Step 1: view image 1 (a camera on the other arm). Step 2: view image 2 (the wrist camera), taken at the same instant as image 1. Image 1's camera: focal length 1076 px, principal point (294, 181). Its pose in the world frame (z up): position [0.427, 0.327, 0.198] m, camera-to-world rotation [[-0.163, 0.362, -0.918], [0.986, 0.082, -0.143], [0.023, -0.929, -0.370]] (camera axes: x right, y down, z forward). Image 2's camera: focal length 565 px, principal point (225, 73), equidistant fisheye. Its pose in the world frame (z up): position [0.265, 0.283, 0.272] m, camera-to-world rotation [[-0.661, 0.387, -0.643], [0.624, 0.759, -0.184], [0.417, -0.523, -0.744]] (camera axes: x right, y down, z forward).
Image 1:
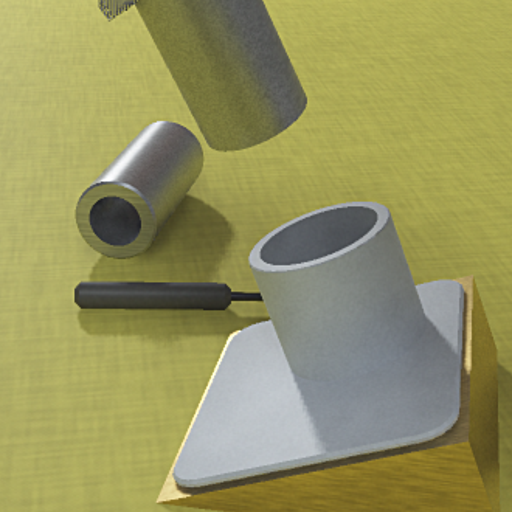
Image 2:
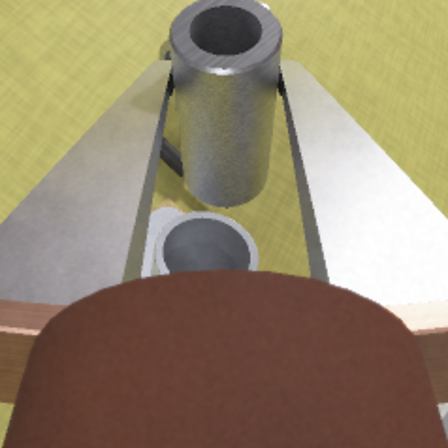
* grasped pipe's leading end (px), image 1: (256, 118)
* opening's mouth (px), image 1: (318, 234)
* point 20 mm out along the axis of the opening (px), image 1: (294, 168)
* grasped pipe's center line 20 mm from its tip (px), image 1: (226, 57)
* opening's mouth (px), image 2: (206, 253)
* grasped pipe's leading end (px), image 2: (225, 170)
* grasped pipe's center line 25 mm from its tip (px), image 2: (225, 128)
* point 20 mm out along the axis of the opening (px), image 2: (214, 224)
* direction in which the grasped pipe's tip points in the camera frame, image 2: [0.00, 0.67, 0.74]
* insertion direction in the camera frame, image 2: [-0.17, 0.76, 0.63]
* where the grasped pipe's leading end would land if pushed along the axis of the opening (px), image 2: (212, 222)
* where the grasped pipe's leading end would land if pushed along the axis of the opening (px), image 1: (295, 224)
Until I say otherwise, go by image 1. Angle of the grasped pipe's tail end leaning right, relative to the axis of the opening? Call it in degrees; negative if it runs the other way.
-5
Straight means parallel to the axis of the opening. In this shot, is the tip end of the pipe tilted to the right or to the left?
It's tilted to the right.
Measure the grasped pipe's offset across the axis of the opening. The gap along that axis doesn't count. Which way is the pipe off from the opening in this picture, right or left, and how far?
Left, 4.9 mm
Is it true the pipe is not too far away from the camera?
No
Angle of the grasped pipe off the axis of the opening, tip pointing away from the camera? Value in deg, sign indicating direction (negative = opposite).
11
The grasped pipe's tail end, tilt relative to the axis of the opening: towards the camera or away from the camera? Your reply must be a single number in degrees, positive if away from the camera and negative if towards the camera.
-11
